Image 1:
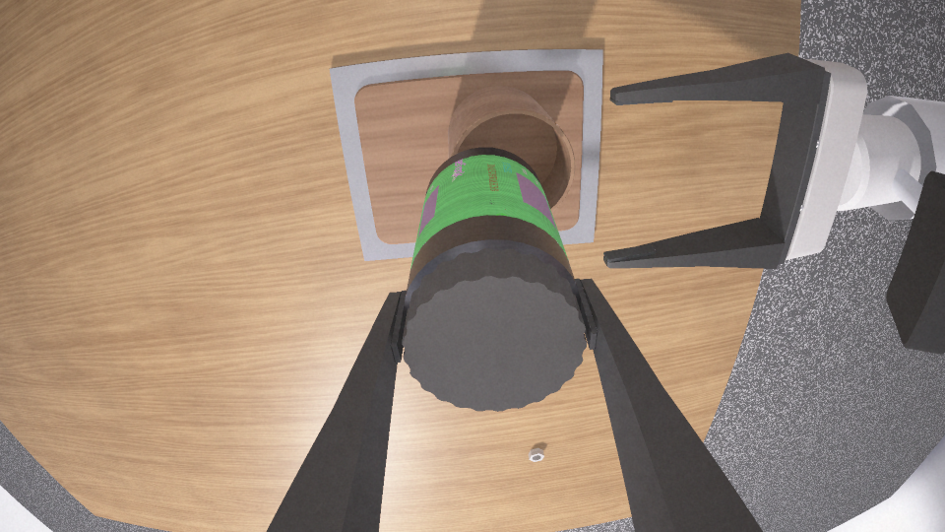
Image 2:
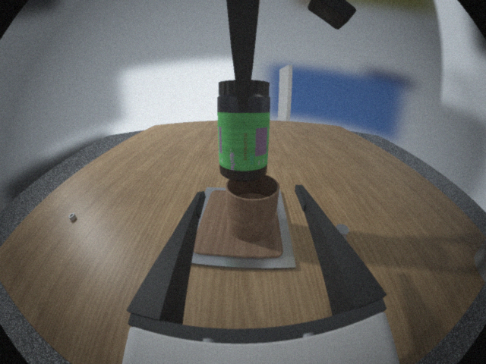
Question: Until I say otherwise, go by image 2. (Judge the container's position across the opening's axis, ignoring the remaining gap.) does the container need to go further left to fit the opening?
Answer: no
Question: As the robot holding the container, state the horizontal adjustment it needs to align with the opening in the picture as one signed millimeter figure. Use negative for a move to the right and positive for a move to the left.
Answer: -9.5 mm
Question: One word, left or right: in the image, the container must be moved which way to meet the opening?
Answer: right
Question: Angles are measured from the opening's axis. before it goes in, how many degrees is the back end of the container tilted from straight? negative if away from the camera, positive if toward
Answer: -3°
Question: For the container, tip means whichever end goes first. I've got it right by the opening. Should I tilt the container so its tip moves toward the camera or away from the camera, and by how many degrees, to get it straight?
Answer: Tip away from the camera, 3°
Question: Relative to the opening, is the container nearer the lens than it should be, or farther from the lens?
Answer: Farther
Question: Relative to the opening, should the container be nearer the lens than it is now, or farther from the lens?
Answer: Nearer
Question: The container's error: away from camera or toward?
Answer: Away from the camera.
